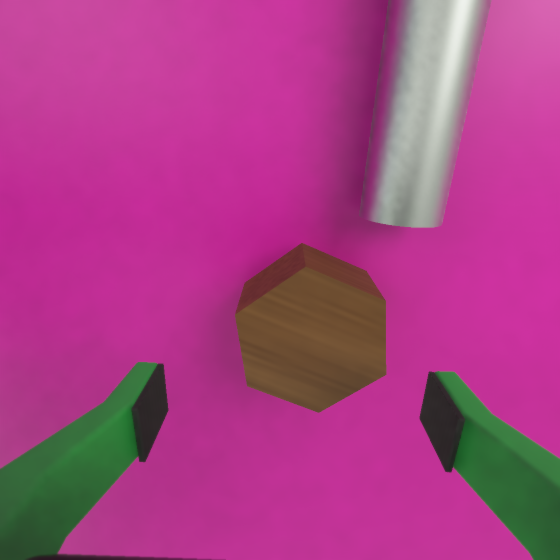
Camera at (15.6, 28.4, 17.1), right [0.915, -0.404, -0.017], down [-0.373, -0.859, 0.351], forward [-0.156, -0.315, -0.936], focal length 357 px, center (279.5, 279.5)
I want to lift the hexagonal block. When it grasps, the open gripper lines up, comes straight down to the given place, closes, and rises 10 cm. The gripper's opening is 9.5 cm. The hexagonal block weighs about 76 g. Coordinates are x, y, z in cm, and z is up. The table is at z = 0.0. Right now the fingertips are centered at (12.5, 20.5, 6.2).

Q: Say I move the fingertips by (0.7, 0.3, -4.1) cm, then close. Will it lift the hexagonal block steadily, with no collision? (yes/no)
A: yes
